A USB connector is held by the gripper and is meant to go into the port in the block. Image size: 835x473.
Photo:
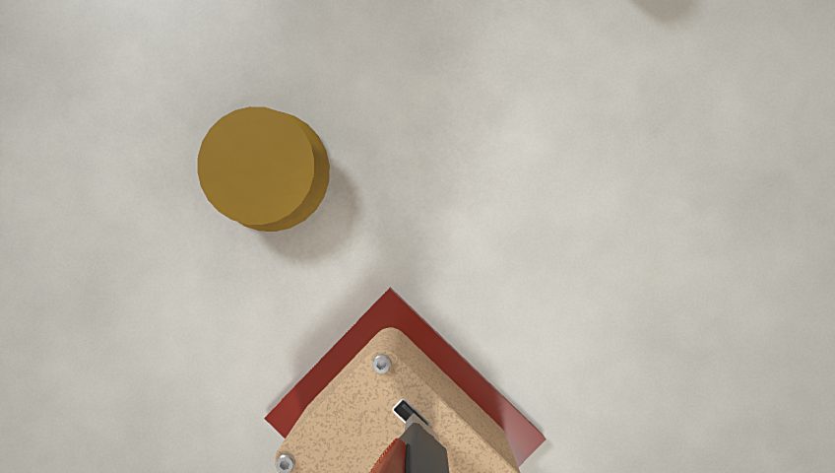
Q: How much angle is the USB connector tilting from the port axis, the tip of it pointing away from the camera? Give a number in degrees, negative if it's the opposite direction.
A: +1
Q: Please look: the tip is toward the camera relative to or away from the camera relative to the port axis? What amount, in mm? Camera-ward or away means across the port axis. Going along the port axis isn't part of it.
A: Away, 2.4 mm
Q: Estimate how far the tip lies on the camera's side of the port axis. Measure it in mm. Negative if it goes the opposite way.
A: -2.4
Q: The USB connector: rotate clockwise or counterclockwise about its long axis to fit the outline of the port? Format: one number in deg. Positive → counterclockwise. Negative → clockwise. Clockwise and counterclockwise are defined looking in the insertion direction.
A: -2
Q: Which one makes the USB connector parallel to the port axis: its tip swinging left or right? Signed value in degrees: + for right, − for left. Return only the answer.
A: 0
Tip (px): [422, 428]
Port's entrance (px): [410, 416]
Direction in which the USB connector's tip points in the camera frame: [0.01, 0.00, 1.00]
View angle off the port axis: 24 degrees
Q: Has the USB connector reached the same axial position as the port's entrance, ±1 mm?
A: No
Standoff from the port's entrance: 3.4 mm
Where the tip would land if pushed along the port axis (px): [422, 424]
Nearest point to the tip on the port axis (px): [410, 421]
